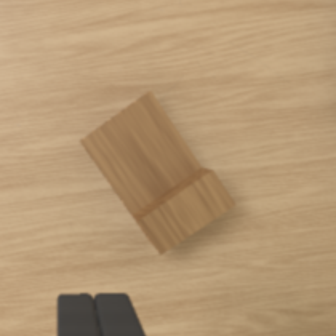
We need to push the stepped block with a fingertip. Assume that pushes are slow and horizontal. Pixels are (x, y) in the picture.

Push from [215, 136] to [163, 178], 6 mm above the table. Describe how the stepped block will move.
It slides along with almost no turn.
